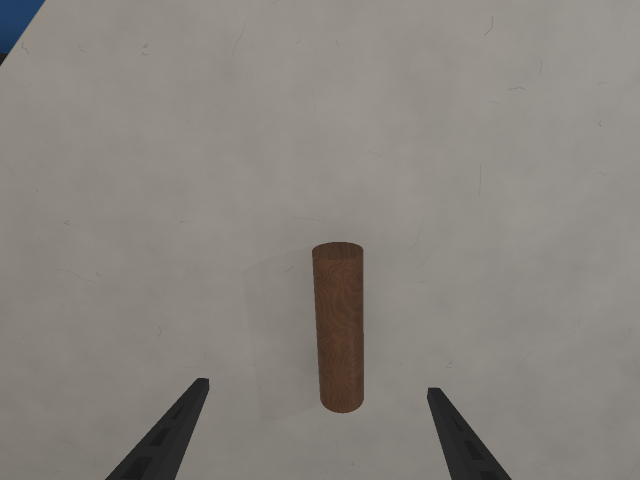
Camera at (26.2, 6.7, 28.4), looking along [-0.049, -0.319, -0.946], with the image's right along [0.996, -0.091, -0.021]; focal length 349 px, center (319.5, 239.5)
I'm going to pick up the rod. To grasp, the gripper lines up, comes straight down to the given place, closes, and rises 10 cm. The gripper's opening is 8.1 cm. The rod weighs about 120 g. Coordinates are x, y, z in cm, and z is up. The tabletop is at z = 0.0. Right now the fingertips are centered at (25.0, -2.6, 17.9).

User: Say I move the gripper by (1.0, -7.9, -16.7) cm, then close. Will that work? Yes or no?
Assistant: Yes

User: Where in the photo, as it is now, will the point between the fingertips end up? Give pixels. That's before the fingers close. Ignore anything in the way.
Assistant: (342, 323)

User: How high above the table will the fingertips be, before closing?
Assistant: 1.2 cm

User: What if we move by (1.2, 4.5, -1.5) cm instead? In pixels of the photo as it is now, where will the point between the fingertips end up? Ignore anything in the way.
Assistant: (340, 257)

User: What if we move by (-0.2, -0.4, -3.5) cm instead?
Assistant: (316, 341)

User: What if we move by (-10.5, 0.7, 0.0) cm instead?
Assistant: (41, 389)
